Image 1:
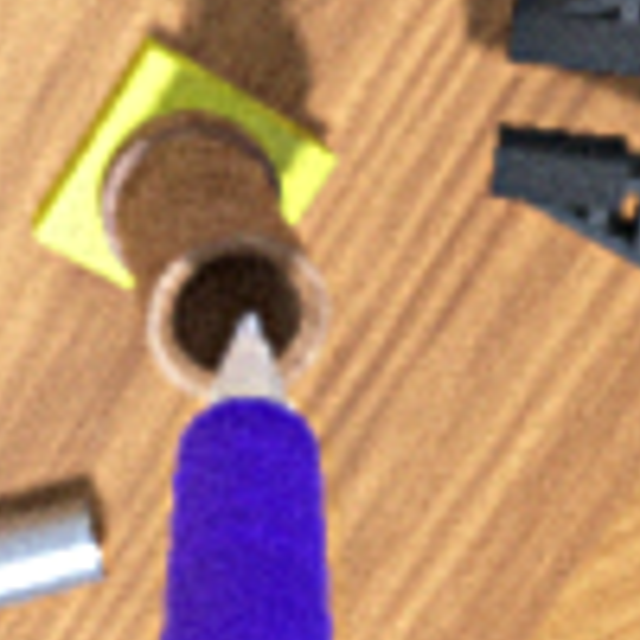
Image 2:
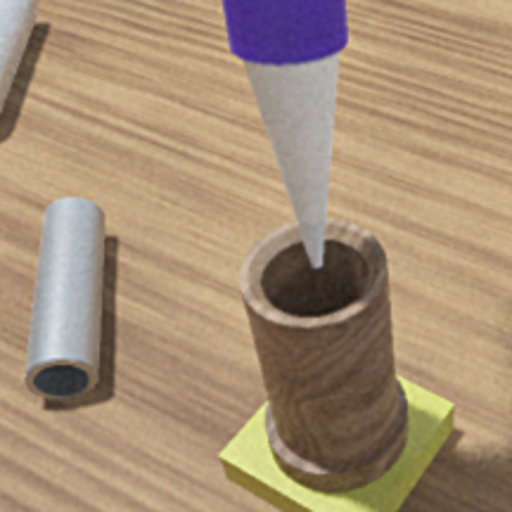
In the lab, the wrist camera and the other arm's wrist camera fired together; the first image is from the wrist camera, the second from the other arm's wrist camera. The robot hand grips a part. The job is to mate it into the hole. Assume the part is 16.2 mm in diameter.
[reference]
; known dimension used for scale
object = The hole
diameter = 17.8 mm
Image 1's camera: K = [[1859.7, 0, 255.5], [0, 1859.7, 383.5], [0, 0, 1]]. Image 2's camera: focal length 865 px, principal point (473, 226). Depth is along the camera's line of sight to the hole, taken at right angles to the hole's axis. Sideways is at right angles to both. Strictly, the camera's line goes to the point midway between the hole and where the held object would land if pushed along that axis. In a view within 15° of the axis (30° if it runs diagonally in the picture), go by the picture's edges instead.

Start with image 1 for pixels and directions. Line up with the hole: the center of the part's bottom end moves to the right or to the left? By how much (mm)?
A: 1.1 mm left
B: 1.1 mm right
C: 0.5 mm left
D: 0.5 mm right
A
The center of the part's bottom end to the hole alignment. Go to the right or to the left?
Left
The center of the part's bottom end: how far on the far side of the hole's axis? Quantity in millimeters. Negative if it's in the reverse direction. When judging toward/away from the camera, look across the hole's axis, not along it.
-0.3
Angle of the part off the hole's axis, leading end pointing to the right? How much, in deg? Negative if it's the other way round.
+10
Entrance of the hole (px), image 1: (239, 320)
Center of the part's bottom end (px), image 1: (249, 321)
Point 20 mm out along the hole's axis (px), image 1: (267, 385)
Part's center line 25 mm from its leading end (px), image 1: (248, 407)
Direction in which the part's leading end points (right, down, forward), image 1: [0.00, -0.44, 0.90]
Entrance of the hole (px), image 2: (314, 269)
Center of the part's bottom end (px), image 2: (316, 264)
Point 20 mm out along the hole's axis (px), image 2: (299, 177)
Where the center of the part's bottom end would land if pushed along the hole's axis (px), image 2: (318, 273)
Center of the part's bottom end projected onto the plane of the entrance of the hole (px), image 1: (246, 315)
